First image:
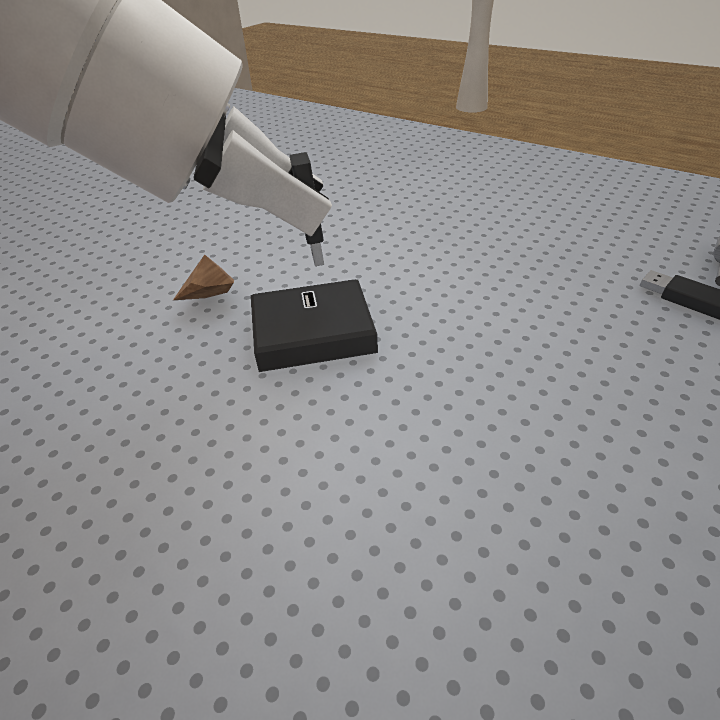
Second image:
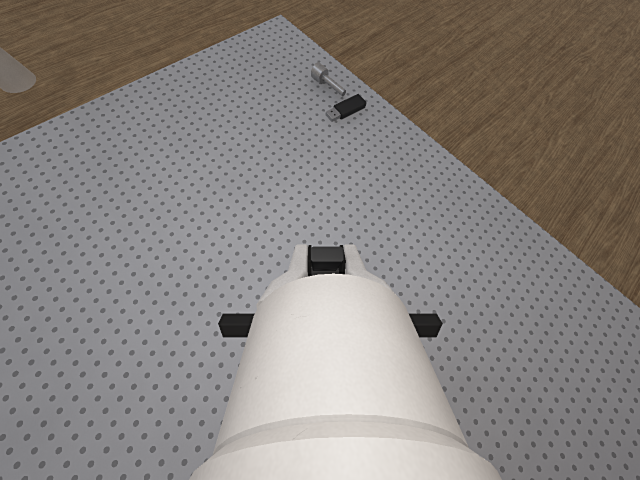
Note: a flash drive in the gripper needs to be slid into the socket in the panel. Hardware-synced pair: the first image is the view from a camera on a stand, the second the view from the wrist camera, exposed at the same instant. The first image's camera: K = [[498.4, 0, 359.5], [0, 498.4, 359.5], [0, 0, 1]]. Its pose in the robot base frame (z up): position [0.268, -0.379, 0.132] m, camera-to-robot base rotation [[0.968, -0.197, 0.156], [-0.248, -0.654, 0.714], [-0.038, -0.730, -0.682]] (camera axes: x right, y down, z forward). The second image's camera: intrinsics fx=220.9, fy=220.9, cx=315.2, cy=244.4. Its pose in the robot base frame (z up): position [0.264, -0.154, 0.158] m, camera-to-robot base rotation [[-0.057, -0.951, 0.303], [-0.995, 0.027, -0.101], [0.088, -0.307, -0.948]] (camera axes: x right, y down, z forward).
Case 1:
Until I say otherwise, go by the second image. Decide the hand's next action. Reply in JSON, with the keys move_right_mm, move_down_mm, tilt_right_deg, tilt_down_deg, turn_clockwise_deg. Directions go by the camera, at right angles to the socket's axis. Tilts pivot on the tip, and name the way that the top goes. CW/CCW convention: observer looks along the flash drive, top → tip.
{"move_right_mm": -0.1, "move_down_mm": 6.7, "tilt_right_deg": 5, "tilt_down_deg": -3, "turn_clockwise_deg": 0}
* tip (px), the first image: (318, 260)
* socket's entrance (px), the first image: (309, 299)
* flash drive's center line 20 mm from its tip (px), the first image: (310, 220)
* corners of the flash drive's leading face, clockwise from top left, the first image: (312, 255), (321, 253), (324, 265), (315, 266)
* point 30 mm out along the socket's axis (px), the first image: (302, 246)
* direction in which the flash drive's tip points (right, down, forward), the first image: [0.11, 0.78, 0.62]
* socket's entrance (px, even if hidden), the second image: (320, 282)
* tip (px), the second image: (323, 268)
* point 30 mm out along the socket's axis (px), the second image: (325, 275)
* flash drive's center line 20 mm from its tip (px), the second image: (324, 263)
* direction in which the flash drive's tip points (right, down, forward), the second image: [0.00, 0.25, 0.97]
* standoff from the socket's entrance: 21.7 mm
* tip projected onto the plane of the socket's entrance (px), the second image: (320, 273)
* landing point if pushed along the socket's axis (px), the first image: (322, 297)

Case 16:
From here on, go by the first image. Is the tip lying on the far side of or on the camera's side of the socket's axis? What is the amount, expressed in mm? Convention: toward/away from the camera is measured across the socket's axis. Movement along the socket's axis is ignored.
0.2 mm to the far side
